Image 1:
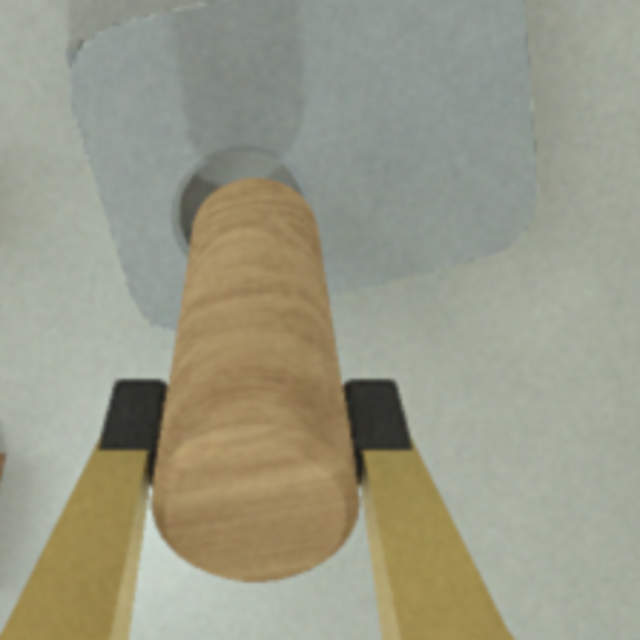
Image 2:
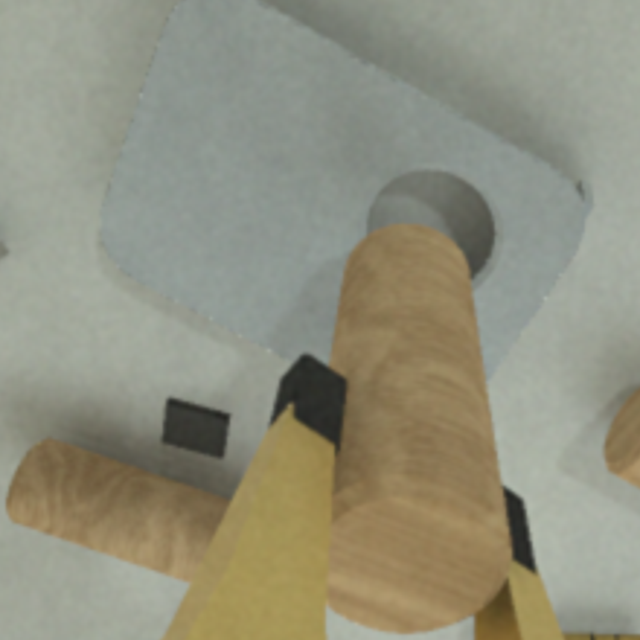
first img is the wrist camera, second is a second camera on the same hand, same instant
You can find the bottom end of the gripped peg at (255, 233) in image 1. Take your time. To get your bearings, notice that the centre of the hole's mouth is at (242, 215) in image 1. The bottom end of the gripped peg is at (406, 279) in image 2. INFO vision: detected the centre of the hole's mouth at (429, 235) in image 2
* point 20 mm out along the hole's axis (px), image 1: (253, 244)
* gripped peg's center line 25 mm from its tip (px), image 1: (255, 286)
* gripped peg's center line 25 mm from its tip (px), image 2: (406, 332)
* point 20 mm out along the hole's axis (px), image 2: (418, 266)
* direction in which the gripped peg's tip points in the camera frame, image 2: [0.00, -0.49, 0.87]
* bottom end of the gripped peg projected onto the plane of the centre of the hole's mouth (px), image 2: (419, 244)
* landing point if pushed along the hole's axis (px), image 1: (243, 202)

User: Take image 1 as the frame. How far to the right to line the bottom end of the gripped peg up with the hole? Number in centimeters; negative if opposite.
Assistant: -0.1

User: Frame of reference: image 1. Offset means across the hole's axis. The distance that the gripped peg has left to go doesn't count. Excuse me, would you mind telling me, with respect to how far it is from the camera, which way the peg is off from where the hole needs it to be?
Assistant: Too near the camera

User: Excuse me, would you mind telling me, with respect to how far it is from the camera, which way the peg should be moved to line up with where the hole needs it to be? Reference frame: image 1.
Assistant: Farther from the camera

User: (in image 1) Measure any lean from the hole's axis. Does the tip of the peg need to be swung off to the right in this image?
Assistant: No.

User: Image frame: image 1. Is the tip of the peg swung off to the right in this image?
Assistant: Yes.

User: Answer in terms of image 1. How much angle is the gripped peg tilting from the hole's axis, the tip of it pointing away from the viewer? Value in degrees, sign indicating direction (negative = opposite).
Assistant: -1
